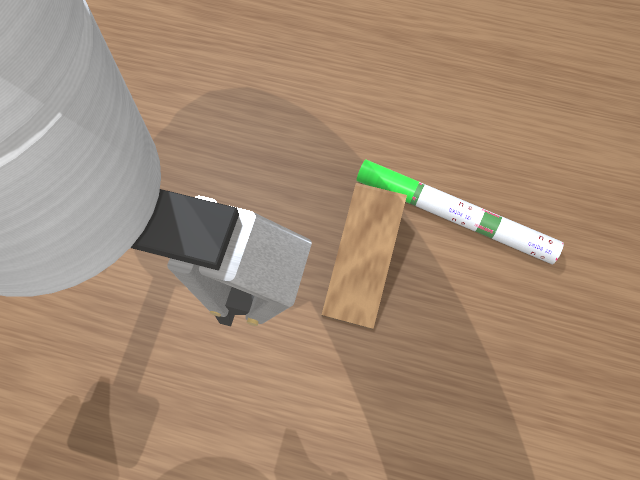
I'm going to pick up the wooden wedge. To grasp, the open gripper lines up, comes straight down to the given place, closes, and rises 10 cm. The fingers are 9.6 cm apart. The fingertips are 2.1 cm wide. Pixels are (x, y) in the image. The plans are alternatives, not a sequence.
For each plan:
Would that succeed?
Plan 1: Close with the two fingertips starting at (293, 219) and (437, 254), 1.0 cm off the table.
Yes
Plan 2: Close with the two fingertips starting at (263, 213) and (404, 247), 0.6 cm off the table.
Yes
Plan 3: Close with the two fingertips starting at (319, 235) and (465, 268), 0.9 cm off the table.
Yes
